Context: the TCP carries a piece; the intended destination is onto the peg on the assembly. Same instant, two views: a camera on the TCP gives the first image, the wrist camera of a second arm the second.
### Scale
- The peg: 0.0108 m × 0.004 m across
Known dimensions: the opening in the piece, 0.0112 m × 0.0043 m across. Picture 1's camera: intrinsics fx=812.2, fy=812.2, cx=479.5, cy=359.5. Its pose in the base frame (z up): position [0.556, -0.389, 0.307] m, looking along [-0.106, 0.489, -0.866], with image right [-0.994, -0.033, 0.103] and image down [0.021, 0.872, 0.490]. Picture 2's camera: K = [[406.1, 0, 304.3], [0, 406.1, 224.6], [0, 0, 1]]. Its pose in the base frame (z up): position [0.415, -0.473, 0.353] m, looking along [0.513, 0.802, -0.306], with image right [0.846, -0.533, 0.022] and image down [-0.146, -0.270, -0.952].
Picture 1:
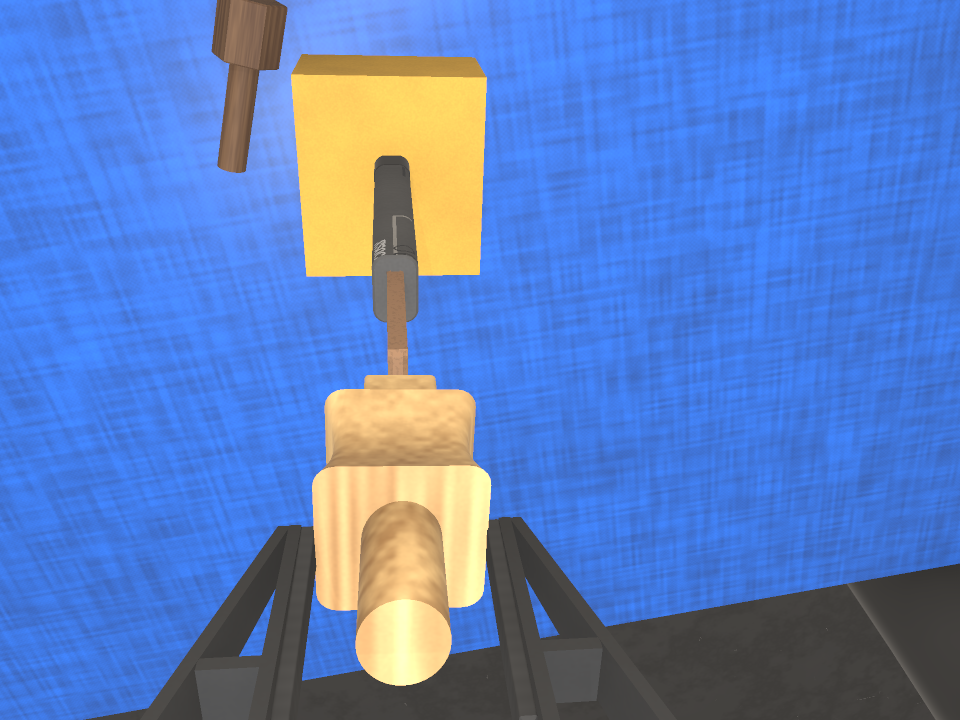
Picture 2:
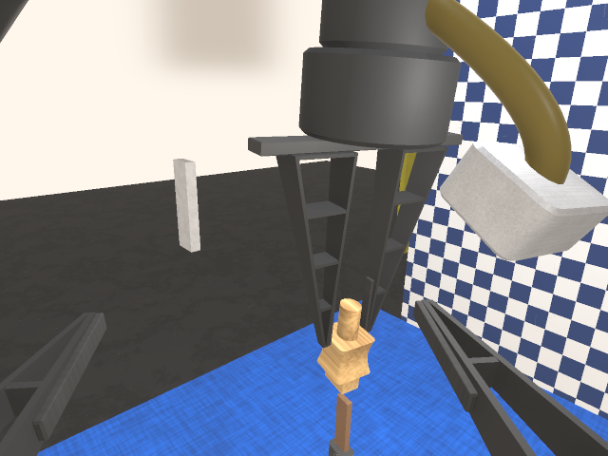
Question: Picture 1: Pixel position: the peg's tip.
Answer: (398, 375)

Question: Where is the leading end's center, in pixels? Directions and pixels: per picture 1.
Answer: (399, 421)

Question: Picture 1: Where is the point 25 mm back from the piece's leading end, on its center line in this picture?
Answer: (401, 496)

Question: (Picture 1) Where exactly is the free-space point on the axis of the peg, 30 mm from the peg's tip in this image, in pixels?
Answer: (400, 466)

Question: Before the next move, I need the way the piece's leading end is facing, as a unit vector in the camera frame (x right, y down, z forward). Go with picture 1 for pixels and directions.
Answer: [-0.10, -0.42, 0.90]

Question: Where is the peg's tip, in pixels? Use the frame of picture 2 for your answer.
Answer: (344, 397)

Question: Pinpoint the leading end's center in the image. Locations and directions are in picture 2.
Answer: (341, 381)

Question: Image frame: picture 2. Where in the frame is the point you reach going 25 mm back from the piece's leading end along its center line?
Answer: (345, 349)

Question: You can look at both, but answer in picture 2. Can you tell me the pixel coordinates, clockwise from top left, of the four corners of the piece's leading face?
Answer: (324, 374), (340, 368), (358, 388), (341, 394)

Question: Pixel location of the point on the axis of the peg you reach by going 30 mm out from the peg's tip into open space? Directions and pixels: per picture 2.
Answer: (347, 358)

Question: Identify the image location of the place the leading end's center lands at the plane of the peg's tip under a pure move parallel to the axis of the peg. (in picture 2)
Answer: (340, 393)

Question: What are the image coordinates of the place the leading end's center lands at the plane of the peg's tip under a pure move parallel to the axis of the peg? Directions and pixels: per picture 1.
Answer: (398, 394)

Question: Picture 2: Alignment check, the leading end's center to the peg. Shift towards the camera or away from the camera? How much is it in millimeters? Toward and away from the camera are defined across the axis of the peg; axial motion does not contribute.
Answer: 3.4 mm towards

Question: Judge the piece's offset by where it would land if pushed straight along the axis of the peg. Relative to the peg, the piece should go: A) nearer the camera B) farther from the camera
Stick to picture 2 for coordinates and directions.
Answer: A

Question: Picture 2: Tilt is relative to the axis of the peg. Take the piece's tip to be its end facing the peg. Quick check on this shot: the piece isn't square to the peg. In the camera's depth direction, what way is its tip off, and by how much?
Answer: Away from the camera, 3°

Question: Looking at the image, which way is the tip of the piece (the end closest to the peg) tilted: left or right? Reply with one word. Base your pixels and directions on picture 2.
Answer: left

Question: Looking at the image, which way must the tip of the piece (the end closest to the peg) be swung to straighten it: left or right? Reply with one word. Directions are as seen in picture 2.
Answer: right

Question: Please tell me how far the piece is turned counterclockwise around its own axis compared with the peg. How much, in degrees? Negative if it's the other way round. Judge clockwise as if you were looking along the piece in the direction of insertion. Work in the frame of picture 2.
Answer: -2

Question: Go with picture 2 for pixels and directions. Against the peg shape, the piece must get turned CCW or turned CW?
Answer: CCW

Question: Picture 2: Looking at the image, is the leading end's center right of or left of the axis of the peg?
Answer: left
